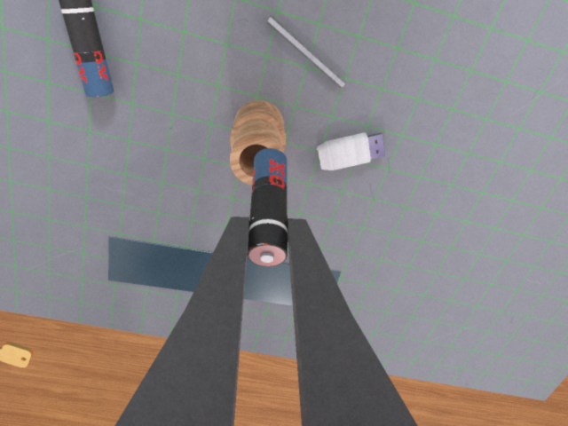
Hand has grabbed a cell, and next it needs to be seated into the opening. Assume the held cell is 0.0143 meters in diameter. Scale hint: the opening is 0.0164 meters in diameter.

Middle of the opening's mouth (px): [256, 161]
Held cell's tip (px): [270, 160]
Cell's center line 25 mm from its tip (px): [269, 203]
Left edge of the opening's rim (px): [239, 160]
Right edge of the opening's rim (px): [274, 161]
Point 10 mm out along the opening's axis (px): [256, 169]
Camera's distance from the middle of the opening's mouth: 18.8 cm
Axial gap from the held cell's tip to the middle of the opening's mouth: 10 mm
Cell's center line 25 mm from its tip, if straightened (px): [271, 185]
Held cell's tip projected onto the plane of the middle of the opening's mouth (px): [270, 152]
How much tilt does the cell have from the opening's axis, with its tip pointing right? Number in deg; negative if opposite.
1
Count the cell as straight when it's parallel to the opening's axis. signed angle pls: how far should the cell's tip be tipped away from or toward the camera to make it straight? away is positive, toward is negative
+20°
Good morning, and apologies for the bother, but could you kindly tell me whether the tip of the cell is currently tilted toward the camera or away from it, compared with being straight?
Toward
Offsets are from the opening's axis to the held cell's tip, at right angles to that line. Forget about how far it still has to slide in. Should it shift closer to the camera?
No
